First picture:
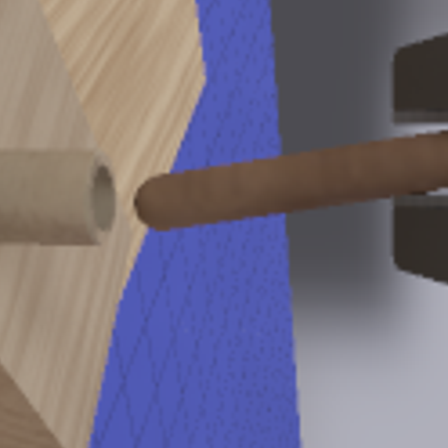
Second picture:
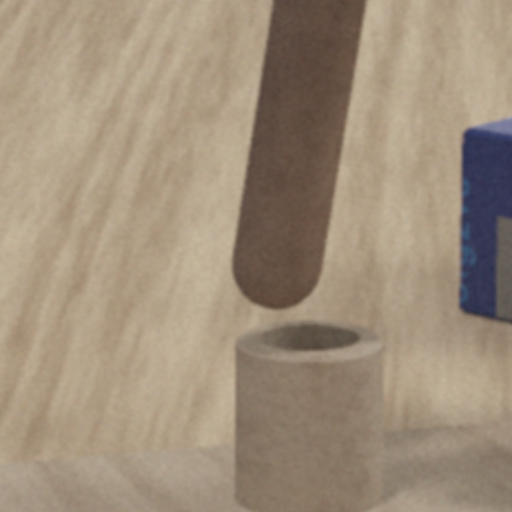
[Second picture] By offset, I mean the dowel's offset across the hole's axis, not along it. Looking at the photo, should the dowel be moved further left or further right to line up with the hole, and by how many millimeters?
Further right, 3.0 mm

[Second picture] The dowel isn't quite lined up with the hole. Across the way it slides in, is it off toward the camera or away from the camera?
toward

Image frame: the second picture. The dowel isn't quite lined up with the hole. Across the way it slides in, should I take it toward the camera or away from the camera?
away

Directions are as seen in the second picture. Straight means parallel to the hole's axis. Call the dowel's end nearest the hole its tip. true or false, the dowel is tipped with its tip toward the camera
false

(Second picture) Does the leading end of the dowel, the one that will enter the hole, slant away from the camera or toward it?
away

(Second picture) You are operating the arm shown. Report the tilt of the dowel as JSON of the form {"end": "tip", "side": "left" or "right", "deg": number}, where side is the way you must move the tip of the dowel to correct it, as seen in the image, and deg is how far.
{"end": "tip", "side": "right", "deg": 9}

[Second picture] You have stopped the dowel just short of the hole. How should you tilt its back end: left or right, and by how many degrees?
Left, 9°

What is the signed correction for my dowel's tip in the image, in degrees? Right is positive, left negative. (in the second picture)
9°
